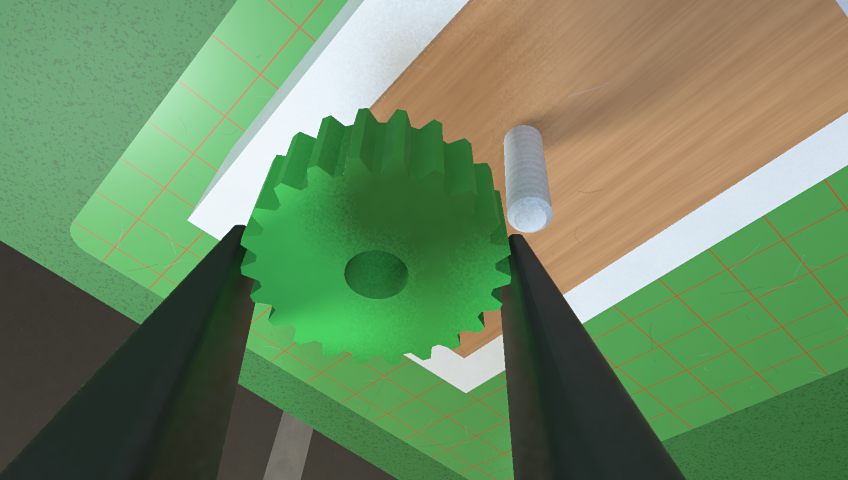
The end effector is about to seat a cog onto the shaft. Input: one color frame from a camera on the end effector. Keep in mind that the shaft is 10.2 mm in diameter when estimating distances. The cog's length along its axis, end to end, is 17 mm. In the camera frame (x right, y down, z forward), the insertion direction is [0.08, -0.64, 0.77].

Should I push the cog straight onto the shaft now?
Not yet. Swing the cog's back end 4 deg left and 2 deg to the far side, pivoting on its leading end. Move the cog 30 mm right and 12 mm to the far side. Then push it straight on.
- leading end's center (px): (382, 218)
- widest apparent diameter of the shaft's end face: 32 px
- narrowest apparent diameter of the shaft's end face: 25 px
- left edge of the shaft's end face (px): (514, 218)
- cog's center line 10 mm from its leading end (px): (379, 250)
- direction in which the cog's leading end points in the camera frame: [0.00, -0.61, 0.79]
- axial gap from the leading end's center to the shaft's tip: 17 mm
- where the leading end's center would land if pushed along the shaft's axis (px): (392, 169)
